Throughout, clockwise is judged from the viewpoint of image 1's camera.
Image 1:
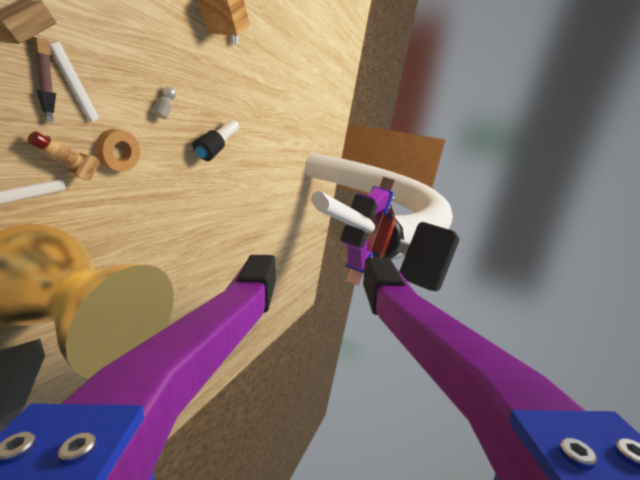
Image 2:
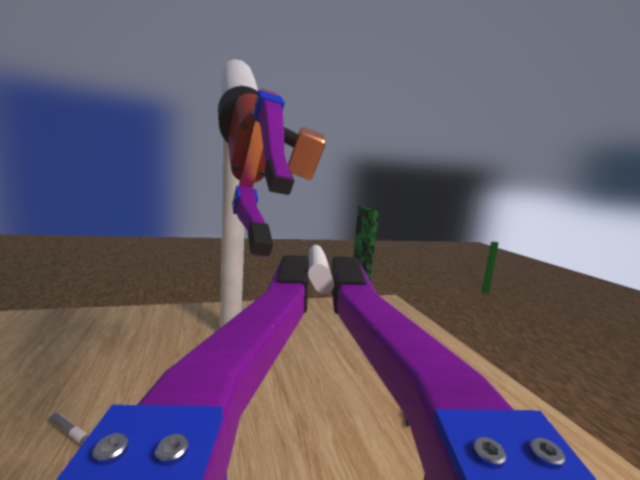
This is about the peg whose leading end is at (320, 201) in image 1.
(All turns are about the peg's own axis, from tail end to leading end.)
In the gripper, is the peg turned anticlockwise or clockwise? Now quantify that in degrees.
Clockwise, 31.5°
